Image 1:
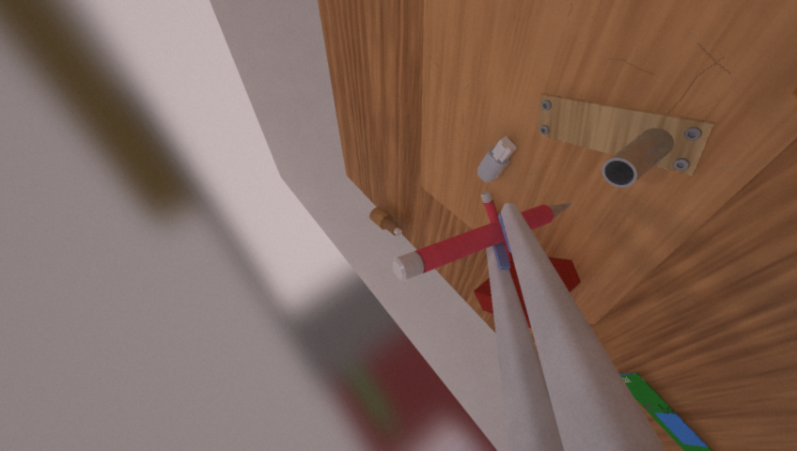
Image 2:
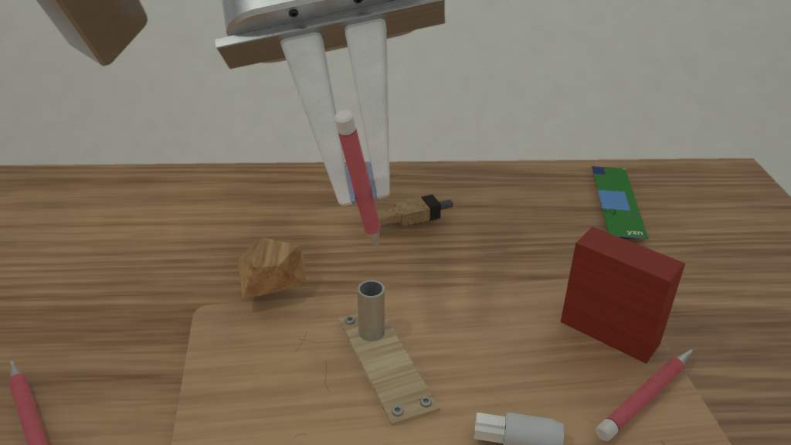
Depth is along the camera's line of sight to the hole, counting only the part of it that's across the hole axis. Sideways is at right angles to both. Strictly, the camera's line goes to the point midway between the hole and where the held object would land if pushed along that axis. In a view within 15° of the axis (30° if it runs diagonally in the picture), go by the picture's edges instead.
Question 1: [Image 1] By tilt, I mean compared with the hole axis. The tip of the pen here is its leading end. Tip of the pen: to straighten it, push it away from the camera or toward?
Toward
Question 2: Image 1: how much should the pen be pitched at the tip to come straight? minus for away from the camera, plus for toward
+8°
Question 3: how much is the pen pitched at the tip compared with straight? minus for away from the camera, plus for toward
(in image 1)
-8°
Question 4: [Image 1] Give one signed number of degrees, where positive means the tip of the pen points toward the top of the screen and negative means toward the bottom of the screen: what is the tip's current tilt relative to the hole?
-12
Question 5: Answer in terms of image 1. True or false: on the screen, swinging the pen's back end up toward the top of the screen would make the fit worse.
True
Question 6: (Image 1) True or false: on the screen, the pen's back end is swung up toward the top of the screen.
True
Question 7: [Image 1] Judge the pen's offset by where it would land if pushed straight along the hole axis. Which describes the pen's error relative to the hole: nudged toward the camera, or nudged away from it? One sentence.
It's nudged away from the camera.
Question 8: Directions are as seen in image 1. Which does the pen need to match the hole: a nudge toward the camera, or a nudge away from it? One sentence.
It needs a nudge toward the camera.
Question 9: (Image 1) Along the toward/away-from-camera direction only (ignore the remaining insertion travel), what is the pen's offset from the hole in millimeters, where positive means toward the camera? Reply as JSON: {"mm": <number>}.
{"mm": -4.6}
